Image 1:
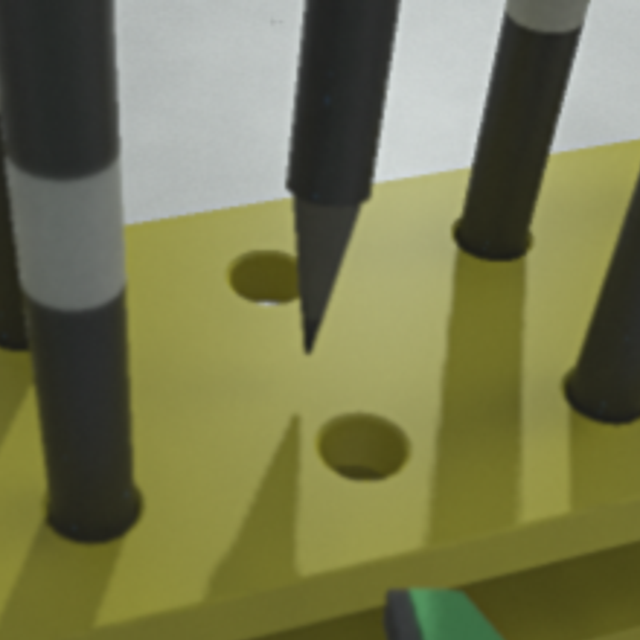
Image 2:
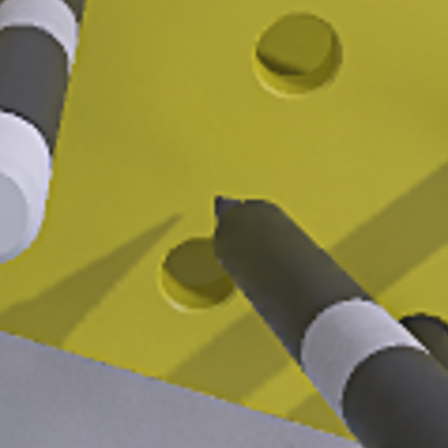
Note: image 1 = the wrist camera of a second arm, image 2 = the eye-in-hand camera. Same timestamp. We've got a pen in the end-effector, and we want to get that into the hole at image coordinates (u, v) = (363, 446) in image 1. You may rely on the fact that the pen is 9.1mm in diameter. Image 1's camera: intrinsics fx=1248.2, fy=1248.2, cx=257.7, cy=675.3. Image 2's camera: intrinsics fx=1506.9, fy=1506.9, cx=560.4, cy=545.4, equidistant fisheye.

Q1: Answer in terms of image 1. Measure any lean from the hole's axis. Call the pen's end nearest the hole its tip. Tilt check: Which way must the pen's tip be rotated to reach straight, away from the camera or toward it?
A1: The tip must be rotated 13° away from the camera.
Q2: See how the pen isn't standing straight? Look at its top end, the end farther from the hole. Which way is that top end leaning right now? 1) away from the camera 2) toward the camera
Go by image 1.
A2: 1
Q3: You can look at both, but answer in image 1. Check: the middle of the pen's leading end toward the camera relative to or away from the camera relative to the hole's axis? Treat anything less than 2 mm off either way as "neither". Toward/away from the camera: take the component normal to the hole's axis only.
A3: away
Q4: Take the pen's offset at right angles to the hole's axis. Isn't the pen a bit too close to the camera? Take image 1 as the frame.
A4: No
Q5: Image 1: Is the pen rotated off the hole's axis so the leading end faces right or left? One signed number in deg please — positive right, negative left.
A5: -1
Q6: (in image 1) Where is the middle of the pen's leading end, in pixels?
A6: (307, 353)
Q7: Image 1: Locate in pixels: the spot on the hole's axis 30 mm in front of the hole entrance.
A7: (402, 209)
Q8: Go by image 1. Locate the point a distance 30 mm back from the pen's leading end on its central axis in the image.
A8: (343, 72)
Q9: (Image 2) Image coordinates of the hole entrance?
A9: (199, 276)
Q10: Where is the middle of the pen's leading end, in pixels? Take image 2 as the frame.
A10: (217, 199)
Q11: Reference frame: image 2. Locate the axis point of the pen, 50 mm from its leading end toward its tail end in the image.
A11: (332, 328)
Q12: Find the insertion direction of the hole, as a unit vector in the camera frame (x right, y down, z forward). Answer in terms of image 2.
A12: [-0.23, -0.57, 0.79]
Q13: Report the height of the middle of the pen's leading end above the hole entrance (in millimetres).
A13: 4.1 mm
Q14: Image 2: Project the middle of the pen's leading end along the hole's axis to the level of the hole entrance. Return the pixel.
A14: (216, 187)
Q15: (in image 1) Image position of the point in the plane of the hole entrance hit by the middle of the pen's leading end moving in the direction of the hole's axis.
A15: (304, 380)
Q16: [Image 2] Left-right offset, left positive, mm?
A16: -2.9 mm
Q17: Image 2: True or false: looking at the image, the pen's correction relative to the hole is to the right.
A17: False
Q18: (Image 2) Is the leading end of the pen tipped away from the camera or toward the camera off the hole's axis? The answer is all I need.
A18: away
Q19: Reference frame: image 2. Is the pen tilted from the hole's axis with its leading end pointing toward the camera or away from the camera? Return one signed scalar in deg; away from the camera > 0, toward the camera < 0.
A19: 7
